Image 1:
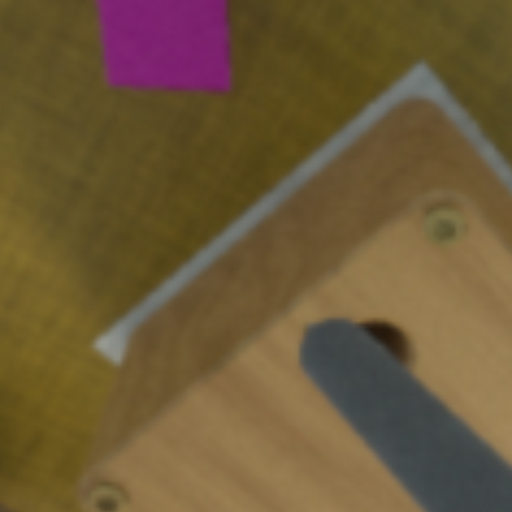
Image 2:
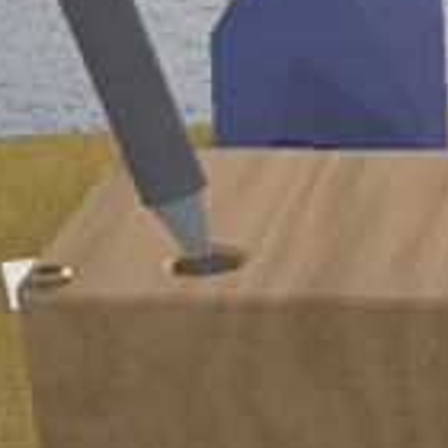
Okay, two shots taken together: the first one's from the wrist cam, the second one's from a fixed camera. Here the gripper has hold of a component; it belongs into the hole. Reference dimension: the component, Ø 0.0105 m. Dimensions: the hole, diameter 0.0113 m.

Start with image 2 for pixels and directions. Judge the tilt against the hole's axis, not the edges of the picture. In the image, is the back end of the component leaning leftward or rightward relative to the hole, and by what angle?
Leftward, 15.3°

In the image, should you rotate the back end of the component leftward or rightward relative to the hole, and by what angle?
Rightward, 15.3°

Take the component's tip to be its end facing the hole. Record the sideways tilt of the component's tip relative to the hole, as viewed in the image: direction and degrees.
Right, 15.3°

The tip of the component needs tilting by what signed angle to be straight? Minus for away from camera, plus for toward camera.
-10.5°

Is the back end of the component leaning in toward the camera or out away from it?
away

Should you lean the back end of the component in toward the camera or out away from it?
toward

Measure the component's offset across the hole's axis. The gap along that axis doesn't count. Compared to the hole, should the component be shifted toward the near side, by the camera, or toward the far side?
Toward the far side, 11.9 mm.
